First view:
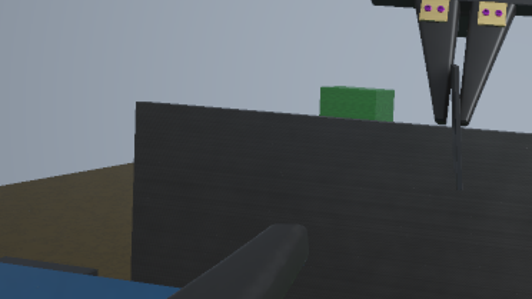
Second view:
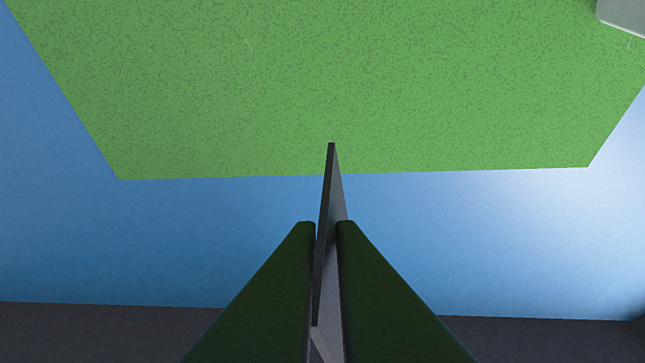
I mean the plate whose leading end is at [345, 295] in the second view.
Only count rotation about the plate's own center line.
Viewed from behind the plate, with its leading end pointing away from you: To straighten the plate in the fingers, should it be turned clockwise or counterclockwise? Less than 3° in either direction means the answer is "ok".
Counterclockwise
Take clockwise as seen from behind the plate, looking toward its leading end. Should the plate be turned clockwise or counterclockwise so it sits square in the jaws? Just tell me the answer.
Counterclockwise
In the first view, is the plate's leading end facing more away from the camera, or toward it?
Toward
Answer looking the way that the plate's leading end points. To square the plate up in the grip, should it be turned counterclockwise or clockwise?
Counterclockwise
